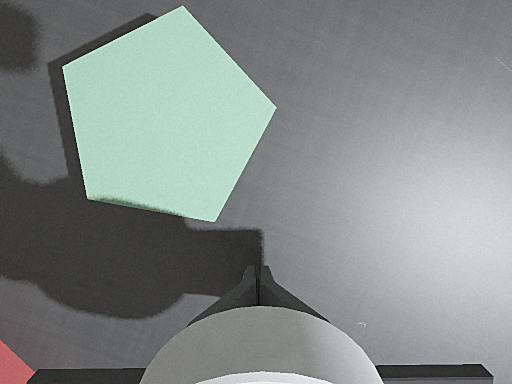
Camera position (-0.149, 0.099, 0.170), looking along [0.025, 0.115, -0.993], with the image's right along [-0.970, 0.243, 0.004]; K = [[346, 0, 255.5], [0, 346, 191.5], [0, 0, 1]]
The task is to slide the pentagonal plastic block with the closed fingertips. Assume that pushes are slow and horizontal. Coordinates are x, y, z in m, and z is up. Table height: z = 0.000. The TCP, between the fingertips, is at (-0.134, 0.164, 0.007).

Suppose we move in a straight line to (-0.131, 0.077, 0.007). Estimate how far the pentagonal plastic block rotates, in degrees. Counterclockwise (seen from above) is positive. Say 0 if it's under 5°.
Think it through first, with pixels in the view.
The push goes from (257, 287) to (204, 114).
In the view, it goes mostly up.
The center of mass is at (173, 125). Projected to the push's height, it's at (177, 126).
The push's line passes right of the center of mass.
Pushing up, right of the center of mass, turns it counterclockwise.
Answer: 17

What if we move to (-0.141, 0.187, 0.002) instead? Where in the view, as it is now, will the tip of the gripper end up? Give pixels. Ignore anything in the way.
(282, 323)

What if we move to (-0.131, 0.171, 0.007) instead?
(255, 301)
